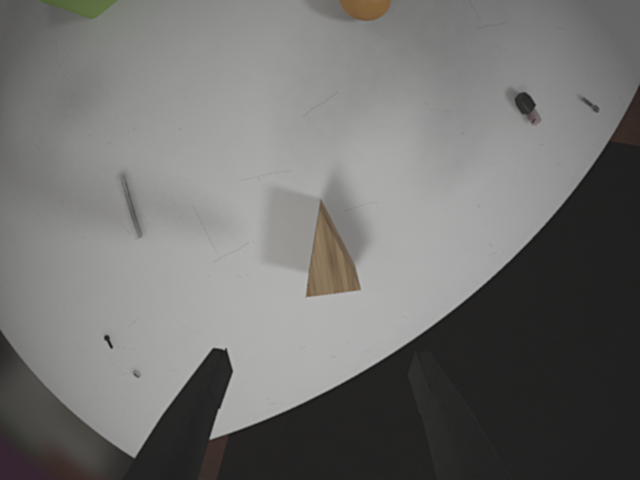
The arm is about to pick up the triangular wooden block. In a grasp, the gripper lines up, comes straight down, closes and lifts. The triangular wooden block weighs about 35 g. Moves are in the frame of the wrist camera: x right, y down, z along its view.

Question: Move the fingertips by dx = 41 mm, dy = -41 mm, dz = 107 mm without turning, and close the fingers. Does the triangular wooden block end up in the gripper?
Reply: No

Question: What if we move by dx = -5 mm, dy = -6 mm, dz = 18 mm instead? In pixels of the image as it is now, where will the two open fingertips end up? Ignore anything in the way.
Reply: (231, 336) and (393, 340)

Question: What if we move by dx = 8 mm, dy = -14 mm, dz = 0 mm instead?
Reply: (243, 335) and (429, 336)

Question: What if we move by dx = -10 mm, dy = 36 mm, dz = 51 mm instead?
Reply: (243, 372) and (370, 377)

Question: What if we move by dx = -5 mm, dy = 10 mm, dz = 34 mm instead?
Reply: (241, 351) and (385, 355)
